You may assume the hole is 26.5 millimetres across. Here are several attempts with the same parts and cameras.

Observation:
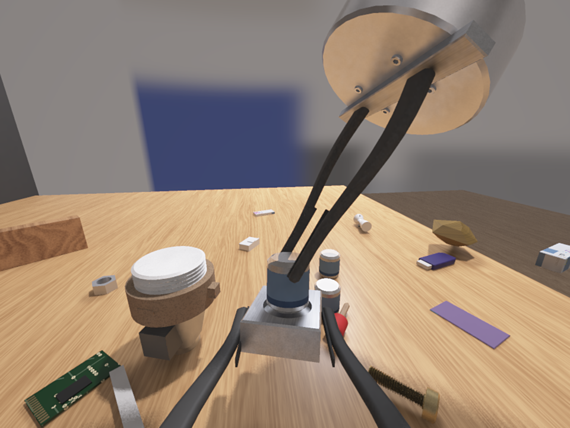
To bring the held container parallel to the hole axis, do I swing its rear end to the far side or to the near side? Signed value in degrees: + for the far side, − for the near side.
0
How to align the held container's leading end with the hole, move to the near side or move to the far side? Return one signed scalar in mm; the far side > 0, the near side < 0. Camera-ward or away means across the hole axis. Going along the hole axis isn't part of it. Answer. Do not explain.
0.0
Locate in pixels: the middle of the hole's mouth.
(287, 304)
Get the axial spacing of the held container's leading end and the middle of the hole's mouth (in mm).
0.1 mm

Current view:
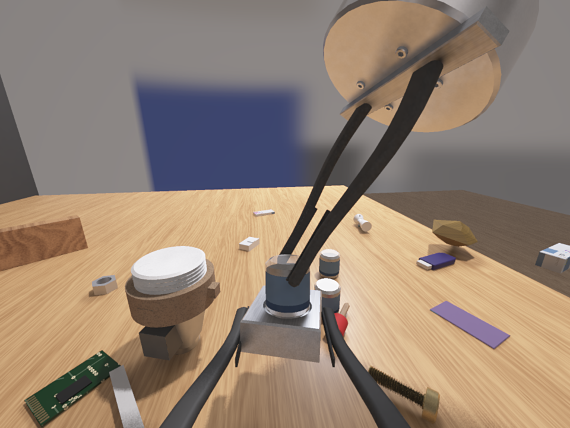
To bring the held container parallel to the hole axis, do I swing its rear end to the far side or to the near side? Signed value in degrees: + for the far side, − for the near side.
-2
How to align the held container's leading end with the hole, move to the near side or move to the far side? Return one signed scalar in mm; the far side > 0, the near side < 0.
6.1
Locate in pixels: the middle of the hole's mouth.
(287, 304)
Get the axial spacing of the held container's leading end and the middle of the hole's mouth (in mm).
0.6 mm

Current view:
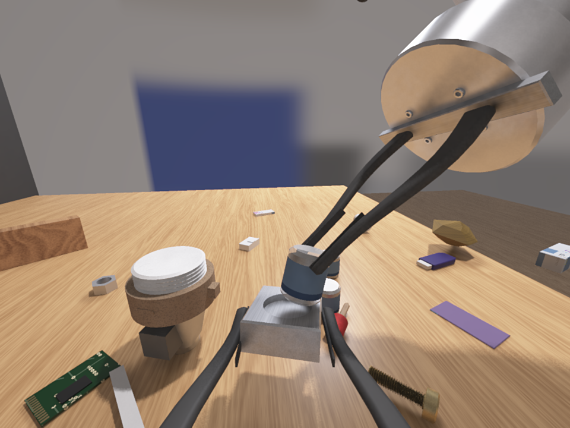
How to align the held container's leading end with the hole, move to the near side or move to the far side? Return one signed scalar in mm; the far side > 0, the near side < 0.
-1.5
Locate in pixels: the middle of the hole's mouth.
(287, 304)
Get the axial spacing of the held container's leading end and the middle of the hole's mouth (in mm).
4.1 mm

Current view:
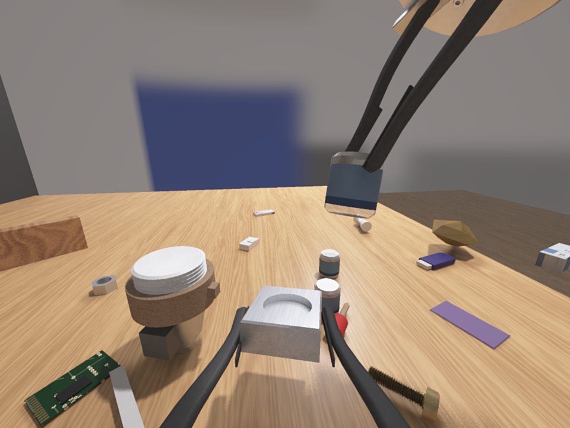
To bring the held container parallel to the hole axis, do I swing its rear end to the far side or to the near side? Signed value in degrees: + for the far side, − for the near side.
-2
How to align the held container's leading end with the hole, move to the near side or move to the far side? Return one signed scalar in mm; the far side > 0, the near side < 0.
10.9
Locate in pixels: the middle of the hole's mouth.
(287, 304)
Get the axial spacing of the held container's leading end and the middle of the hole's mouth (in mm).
51.2 mm

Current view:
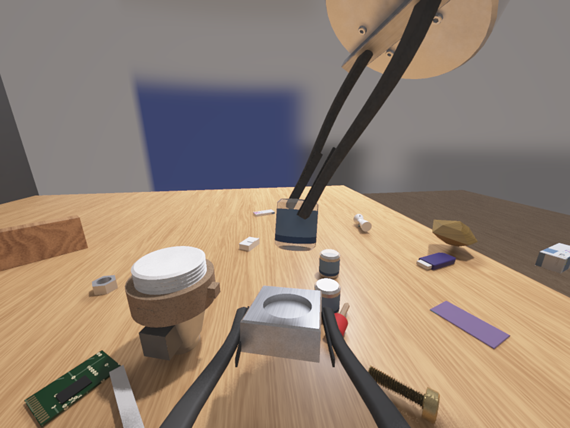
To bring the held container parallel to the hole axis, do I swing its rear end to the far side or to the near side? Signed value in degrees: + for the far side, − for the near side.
-6
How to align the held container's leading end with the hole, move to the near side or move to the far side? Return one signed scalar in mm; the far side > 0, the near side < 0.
-5.5
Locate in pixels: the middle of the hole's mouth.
(287, 304)
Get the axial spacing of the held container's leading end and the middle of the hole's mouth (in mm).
29.9 mm

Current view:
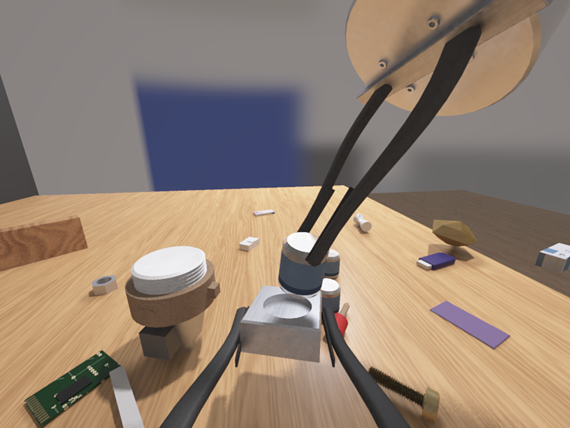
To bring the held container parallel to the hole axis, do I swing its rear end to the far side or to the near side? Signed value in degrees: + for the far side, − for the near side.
16
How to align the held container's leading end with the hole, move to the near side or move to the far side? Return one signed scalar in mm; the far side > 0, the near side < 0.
3.3
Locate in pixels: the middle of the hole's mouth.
(287, 304)
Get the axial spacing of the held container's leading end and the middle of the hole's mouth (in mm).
12.3 mm

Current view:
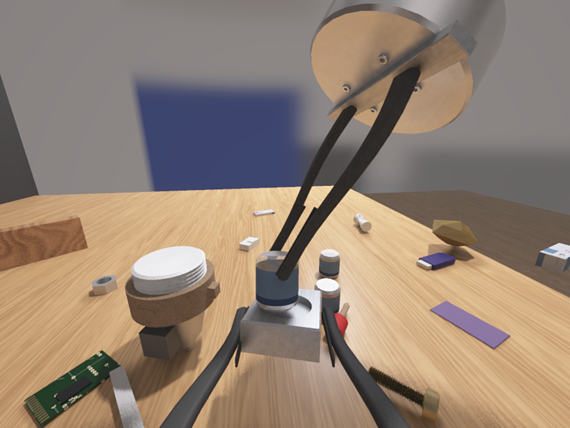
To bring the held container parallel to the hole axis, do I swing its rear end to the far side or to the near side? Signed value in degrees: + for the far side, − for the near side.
-2
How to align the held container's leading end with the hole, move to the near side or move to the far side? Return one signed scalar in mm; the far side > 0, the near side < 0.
1.4
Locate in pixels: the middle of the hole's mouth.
(287, 304)
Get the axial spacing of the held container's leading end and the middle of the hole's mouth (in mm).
1.2 mm

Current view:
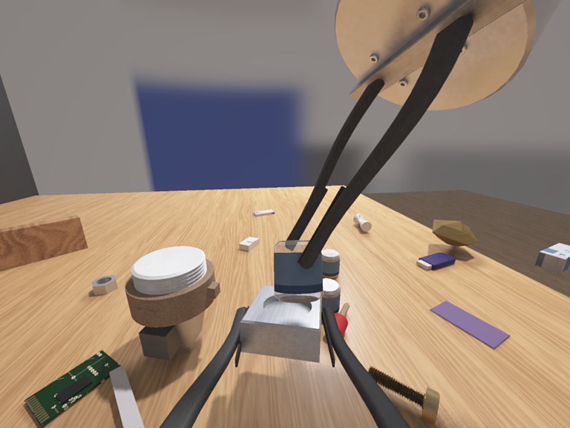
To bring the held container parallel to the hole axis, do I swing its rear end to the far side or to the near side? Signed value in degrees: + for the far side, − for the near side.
-16
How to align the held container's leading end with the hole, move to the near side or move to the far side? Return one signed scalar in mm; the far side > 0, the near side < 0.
17.2
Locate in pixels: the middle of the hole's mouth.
(287, 304)
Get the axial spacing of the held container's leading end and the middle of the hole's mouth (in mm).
12.1 mm
